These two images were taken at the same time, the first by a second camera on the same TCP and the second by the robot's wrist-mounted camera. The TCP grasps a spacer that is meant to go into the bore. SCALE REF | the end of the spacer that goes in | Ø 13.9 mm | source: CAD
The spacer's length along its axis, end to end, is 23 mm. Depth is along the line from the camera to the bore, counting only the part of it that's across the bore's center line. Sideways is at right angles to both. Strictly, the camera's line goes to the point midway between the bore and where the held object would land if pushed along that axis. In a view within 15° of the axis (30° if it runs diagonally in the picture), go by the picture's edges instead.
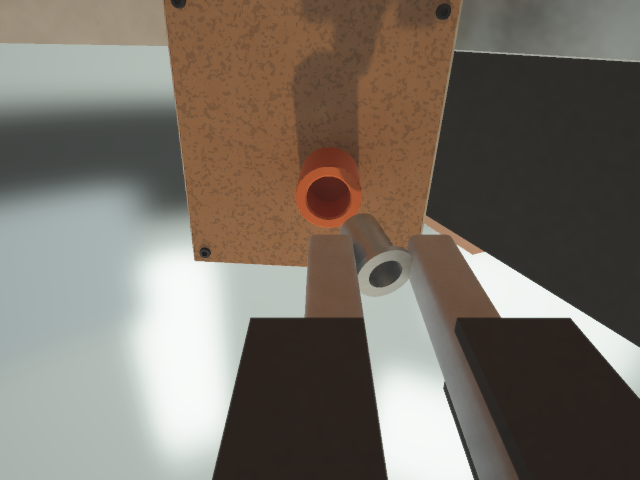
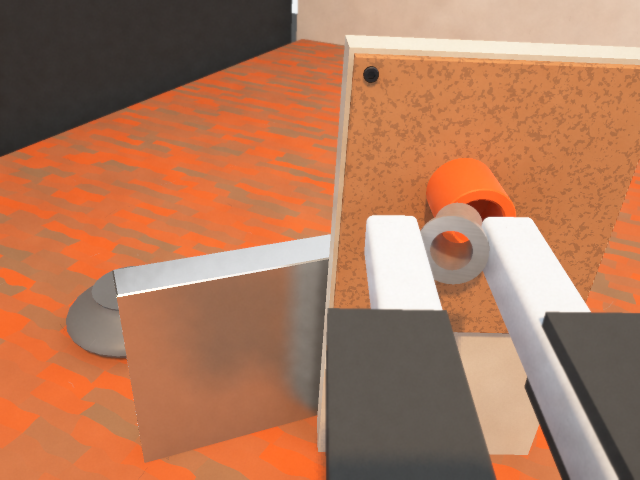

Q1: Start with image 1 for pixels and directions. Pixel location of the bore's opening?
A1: (328, 198)
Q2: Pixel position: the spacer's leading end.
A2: (358, 230)
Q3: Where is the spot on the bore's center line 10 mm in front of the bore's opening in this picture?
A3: (328, 209)
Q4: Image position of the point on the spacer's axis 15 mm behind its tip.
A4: (375, 258)
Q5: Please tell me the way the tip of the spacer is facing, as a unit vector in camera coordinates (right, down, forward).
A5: [-0.29, -0.61, 0.73]
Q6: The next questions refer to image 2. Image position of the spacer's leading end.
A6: (458, 225)
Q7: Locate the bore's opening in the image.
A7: (478, 223)
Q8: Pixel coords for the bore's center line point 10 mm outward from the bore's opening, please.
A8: (487, 239)
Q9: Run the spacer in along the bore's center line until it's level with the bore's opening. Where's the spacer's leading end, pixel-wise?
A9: (448, 205)
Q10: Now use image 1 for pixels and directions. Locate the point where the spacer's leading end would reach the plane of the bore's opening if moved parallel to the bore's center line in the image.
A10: (356, 214)
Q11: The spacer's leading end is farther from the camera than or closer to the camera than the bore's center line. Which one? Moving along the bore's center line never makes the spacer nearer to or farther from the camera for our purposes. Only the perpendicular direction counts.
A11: farther
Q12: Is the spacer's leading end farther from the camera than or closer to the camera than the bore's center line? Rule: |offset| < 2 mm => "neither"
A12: farther
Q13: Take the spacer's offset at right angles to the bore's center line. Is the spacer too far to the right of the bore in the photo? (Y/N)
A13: Y
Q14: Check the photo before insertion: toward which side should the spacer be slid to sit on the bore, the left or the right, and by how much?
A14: The left, 10.1 mm
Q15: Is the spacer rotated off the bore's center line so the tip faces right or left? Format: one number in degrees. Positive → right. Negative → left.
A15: -18
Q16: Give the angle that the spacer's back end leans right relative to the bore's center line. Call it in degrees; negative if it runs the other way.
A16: 18
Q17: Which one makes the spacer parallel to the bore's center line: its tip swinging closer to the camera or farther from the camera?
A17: farther
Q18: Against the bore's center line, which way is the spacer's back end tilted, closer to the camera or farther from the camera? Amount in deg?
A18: 13° farther
